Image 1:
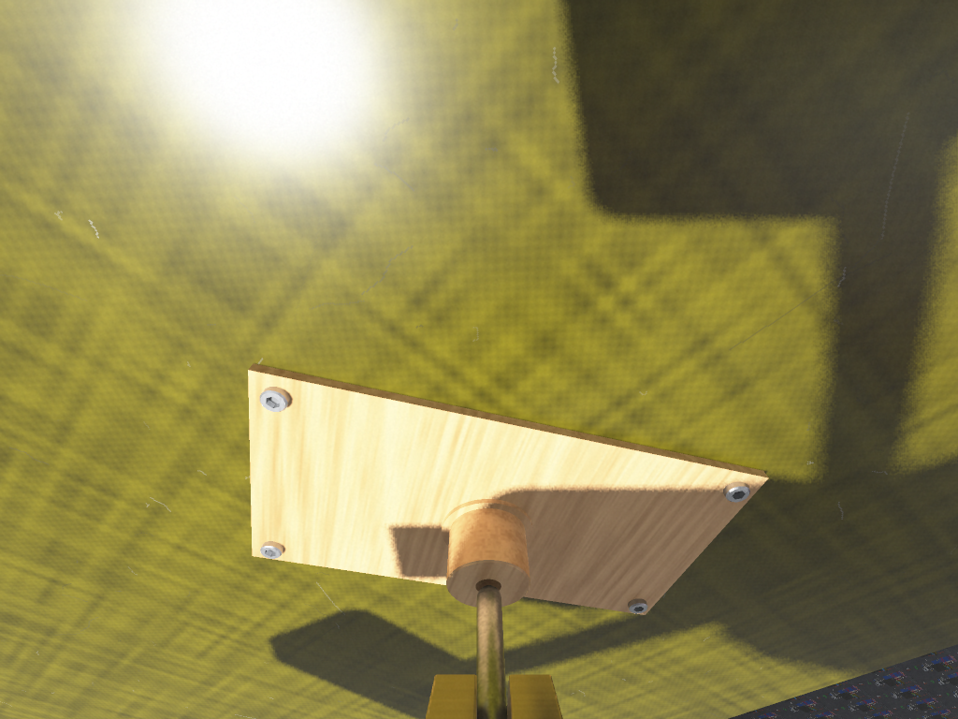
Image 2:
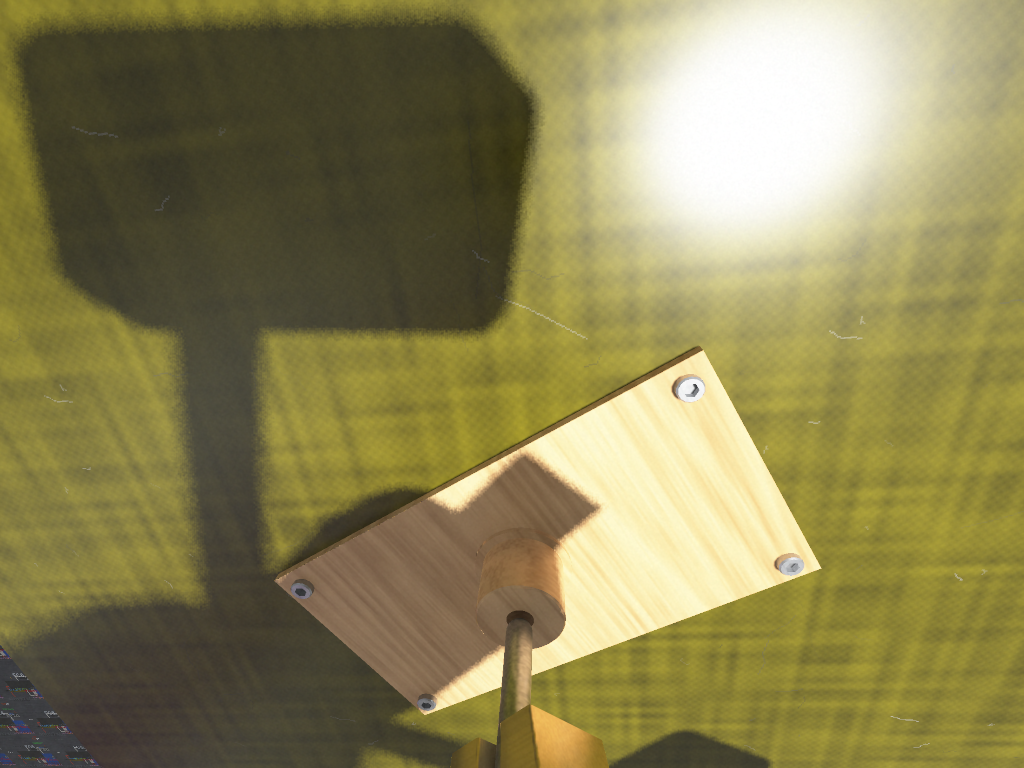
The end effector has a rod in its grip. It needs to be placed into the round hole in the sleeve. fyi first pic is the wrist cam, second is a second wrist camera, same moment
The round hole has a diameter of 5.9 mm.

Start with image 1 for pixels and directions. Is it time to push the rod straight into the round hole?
Yes. It's lined up and straight, so slide it straight in.
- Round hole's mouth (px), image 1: [488, 586]
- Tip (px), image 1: [488, 587]
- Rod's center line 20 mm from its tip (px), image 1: [491, 690]
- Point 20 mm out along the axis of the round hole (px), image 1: [490, 690]
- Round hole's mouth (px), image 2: [520, 620]
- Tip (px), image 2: [519, 621]
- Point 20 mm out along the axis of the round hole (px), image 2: [514, 722]
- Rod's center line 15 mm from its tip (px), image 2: [515, 694]
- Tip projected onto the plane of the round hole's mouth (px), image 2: [520, 620]
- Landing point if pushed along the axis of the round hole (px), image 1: [488, 586]
